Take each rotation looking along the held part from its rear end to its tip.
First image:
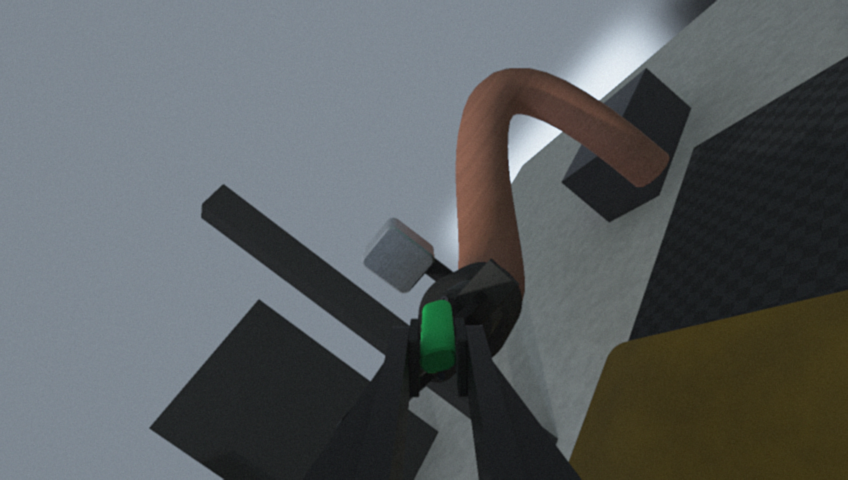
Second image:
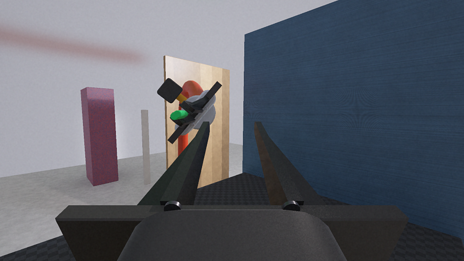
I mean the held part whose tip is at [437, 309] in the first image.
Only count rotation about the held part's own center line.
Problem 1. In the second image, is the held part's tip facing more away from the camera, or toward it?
Toward
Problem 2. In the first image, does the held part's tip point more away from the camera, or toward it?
Away
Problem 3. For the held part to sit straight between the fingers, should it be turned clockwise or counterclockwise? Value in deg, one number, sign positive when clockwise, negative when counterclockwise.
17
